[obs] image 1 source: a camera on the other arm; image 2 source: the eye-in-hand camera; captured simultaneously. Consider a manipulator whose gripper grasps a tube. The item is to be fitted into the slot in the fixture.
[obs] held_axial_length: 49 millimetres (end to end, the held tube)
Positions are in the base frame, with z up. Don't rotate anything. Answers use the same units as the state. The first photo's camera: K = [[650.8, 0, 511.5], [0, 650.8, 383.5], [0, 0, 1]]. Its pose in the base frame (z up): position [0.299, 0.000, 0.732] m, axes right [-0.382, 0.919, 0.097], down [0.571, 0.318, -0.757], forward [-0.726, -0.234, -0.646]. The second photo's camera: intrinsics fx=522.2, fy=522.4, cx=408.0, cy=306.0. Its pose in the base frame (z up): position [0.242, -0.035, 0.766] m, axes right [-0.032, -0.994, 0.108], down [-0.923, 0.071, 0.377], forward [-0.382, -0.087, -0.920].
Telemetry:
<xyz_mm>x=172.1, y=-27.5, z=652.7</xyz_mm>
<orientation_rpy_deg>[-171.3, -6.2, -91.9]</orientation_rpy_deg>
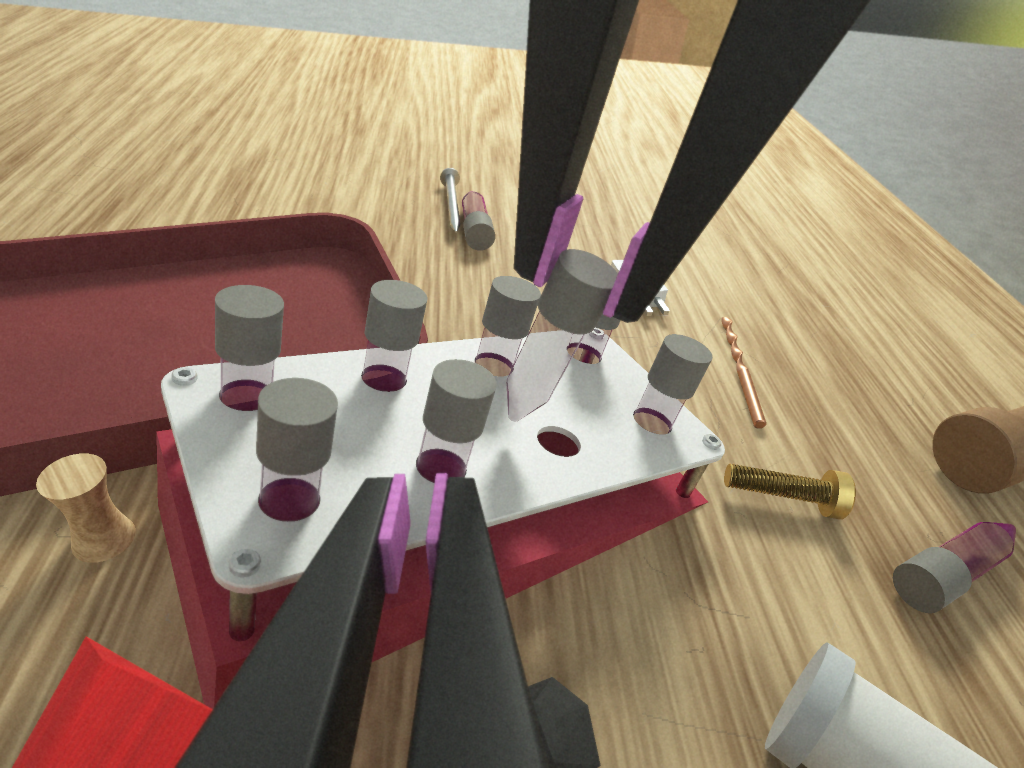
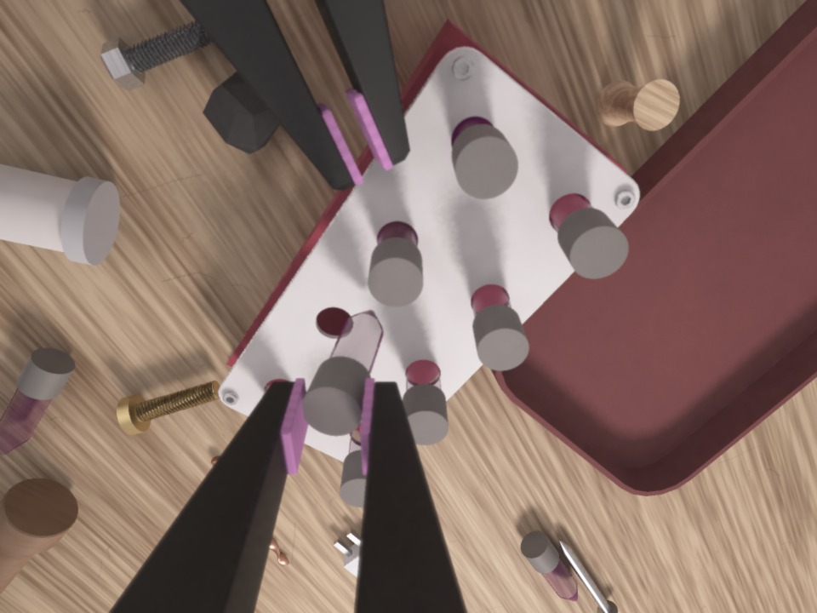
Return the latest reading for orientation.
[-171.3, -6.2, -91.9]
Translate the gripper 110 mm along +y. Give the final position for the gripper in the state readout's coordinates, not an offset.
x=172.1, y=82.5, z=652.7
